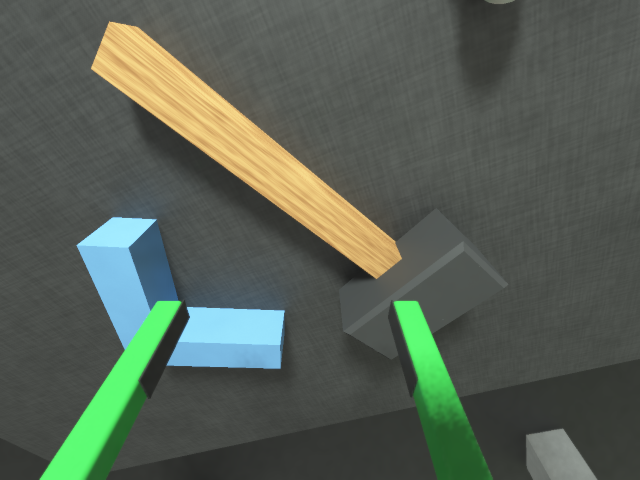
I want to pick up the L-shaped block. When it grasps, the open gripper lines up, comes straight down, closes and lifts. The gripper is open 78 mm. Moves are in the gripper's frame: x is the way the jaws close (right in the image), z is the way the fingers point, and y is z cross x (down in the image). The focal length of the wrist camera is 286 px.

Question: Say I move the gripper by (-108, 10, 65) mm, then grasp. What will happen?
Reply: It's held firmly, and lifts cleanly.

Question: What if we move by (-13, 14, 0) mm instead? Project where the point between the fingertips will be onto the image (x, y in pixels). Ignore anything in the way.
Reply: (257, 332)

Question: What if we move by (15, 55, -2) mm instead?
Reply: (325, 393)

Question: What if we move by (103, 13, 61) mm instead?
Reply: (470, 249)

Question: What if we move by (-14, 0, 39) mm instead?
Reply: (268, 251)
